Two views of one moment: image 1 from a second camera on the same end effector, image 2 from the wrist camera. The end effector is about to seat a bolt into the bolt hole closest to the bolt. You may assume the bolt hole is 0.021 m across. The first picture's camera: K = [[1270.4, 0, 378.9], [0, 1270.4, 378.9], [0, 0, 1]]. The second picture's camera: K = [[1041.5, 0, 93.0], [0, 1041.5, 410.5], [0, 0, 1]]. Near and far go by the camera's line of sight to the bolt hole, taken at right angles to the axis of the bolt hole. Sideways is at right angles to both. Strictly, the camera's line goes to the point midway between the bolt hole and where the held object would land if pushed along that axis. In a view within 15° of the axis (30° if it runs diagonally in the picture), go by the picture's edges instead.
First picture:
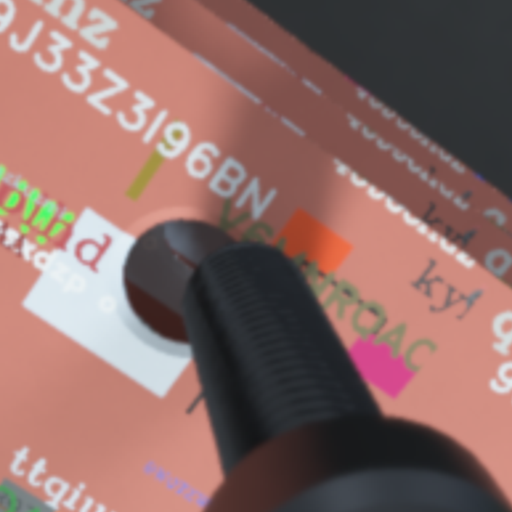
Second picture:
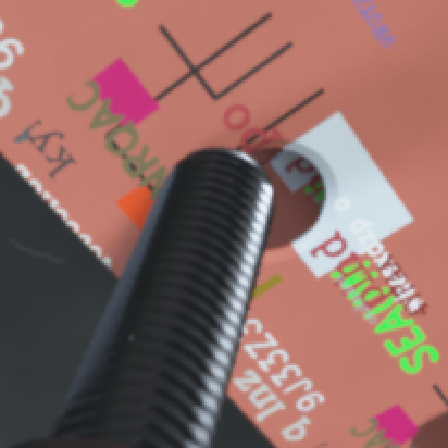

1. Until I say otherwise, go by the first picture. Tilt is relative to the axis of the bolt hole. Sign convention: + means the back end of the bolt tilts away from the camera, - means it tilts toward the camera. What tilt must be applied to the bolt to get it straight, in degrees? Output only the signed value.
+9
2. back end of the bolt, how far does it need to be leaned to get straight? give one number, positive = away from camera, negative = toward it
+9°
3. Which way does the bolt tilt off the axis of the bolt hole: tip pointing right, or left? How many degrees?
12° left
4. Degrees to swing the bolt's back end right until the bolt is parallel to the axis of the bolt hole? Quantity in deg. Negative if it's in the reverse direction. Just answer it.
-12
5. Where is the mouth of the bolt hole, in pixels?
(187, 284)
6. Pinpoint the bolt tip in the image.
(246, 301)
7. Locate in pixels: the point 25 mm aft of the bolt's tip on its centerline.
(268, 356)
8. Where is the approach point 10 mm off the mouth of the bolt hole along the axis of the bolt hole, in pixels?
(175, 306)
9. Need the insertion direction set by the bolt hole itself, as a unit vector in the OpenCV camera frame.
[0.04, -0.39, 0.92]
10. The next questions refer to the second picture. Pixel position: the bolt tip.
(219, 197)
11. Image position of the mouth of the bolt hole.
(267, 204)
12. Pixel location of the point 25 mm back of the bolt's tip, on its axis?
(192, 272)
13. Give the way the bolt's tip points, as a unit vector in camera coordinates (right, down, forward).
[0.25, -0.61, 0.75]
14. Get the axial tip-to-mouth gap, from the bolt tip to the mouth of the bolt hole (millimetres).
4.2
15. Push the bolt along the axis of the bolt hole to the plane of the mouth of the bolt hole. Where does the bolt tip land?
(217, 185)
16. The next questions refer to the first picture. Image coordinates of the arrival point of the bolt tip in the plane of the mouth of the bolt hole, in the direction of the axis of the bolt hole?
(250, 292)
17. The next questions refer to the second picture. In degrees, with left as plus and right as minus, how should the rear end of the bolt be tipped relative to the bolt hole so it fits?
-14°
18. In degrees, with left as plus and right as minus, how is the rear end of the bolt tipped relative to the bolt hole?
+14°
